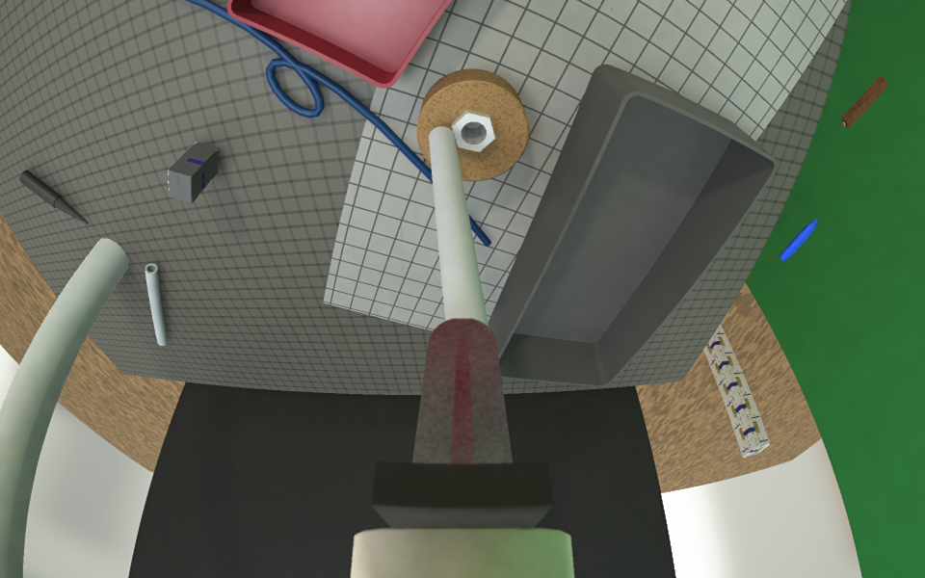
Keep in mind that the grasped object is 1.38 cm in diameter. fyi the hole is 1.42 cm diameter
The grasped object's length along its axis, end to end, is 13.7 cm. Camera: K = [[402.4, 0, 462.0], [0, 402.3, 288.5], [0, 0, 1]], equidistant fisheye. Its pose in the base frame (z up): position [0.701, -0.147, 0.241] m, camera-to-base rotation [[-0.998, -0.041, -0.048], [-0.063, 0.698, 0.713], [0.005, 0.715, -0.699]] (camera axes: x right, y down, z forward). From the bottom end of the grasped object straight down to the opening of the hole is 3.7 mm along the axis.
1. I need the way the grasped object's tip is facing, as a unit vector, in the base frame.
[0.11, -0.09, -0.99]

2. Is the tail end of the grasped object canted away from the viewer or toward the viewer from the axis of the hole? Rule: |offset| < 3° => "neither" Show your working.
If it were straight, the grasped object would be seen about 24° from end-on
It's seen about 30° from end-on
Its tail end leans 30 - 24 = 6° away from the viewer, so its tip points toward the viewer
=> Away

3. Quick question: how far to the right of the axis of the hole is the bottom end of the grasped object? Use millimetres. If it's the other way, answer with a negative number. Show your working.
Tip at [441, 137], hole at [473, 133]
Gap along the axis ≈ 3.7 mm
Pushed straight in, it lands at [441, 134]
Its miss has a component of 32.1 px to the left
Scale that way ≈ 1.82 px/mm
Offset = 32.1 / 1.82 = 17.6 mm
=> -17.6

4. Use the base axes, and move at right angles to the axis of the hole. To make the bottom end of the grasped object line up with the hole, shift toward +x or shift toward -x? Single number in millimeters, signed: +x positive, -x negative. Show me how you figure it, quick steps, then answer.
Move to the right ≈ 17.6 mm, along [-1.00, -0.05, 0.00]
Move away from the viewer ≈ -1.1 mm, along [-0.05, 1.00, 0.00]
x: 17.6 × -1.0 + -1.1 × -0.05 = -17.5 mm
=> -17.5

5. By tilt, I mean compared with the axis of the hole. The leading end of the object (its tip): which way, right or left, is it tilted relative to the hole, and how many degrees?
Left, 6°

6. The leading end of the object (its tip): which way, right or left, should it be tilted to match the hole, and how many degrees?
Right, 6°

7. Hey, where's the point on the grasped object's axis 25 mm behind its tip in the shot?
[444, 161]

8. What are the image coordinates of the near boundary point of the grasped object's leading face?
[441, 126]

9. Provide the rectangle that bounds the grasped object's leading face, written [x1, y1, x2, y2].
[428, 126, 454, 148]

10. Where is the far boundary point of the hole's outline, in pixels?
[473, 144]

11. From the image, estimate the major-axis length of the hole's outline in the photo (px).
26

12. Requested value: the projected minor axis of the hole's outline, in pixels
23

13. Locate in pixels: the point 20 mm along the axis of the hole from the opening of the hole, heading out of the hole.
[474, 148]

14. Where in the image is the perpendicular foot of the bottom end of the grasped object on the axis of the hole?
[474, 136]

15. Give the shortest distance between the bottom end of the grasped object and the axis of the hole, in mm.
17.6
